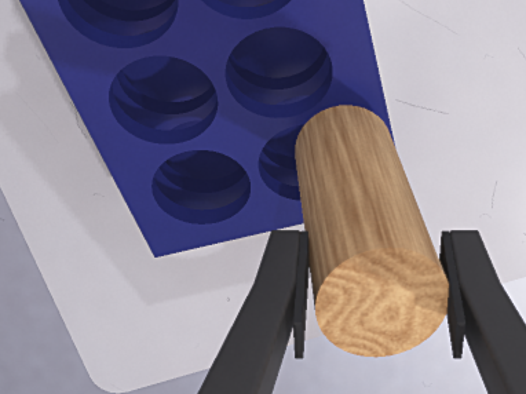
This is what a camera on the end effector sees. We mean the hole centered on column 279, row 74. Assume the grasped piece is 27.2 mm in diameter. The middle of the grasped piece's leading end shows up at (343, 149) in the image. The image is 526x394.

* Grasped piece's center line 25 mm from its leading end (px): (355, 196)
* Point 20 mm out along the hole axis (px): (282, 117)
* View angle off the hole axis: 32°
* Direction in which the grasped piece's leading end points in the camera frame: [-0.12, -0.43, 0.90]
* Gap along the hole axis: 9 mm
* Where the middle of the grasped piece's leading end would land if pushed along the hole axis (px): (340, 131)

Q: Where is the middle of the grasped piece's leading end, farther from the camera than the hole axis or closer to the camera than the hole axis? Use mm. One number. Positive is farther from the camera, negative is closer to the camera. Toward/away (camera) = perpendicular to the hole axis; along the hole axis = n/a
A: 21

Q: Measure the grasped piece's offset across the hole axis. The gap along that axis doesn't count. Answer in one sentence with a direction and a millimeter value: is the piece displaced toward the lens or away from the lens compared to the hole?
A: It is displaced 21 mm away from the lens.

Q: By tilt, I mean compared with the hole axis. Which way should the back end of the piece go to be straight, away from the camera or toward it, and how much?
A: Away from the camera, 10 degrees.

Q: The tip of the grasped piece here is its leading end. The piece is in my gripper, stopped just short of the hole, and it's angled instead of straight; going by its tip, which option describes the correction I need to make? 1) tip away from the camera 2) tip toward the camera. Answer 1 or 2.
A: 2

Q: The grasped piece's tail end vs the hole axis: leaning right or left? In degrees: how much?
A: 2° right

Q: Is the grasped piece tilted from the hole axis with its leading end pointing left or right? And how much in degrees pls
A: 2° left
